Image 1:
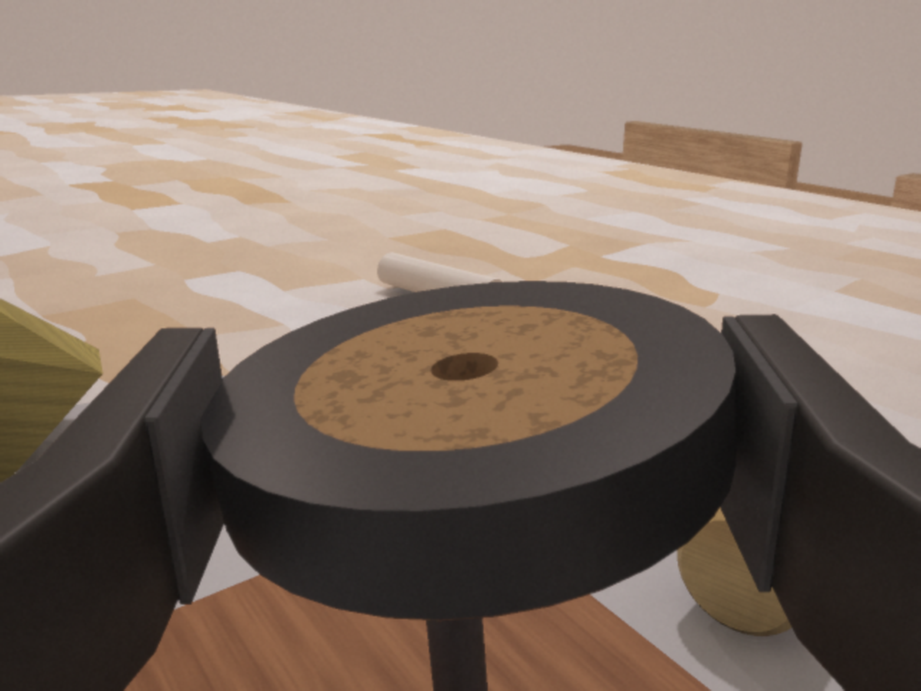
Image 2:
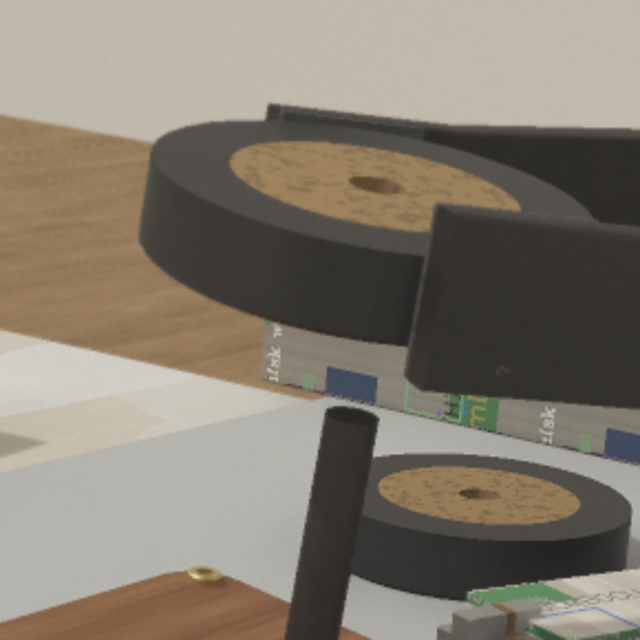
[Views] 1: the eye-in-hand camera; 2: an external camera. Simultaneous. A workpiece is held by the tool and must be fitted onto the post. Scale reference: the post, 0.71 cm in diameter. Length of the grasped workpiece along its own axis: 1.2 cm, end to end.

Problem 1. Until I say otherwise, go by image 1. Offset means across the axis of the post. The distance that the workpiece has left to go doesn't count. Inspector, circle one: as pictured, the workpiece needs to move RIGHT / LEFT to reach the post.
Left
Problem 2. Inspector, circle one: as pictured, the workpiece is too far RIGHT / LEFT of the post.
Right
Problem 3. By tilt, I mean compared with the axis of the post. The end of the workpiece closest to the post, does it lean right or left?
It leans right.
